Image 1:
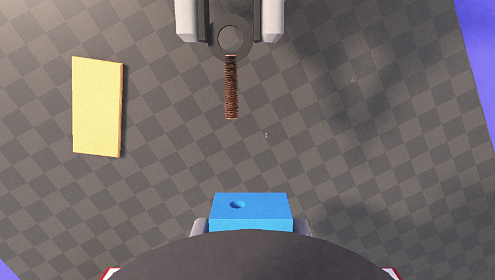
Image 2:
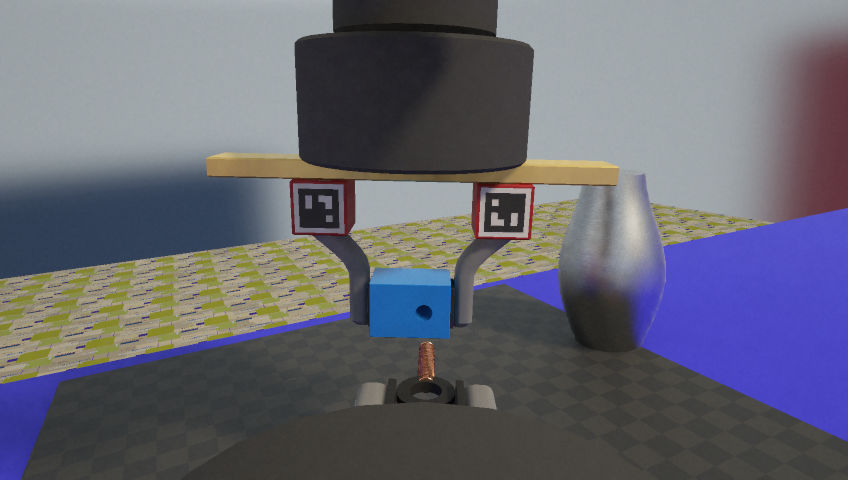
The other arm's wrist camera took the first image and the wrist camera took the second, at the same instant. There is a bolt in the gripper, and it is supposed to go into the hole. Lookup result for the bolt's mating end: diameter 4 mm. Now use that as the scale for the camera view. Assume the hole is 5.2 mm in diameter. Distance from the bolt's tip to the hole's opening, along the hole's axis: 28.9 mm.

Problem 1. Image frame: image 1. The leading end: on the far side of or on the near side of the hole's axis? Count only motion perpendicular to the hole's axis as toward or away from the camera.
near side
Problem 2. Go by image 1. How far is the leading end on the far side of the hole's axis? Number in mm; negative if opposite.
-3
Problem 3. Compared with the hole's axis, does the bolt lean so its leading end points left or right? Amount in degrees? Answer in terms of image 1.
0°
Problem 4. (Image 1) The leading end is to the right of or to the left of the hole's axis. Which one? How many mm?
1 mm left
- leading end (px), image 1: [231, 118]
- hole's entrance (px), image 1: [237, 204]
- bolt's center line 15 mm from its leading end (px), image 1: [230, 64]
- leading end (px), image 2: [426, 348]
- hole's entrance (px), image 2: [423, 313]
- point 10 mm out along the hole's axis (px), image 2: [423, 326]
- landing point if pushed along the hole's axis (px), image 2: [427, 304]
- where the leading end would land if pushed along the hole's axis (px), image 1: [233, 208]
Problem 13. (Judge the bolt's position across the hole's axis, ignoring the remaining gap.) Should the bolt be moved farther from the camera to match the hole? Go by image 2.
Yes
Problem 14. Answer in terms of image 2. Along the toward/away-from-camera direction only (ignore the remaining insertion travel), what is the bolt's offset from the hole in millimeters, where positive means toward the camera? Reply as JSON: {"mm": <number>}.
{"mm": 3}
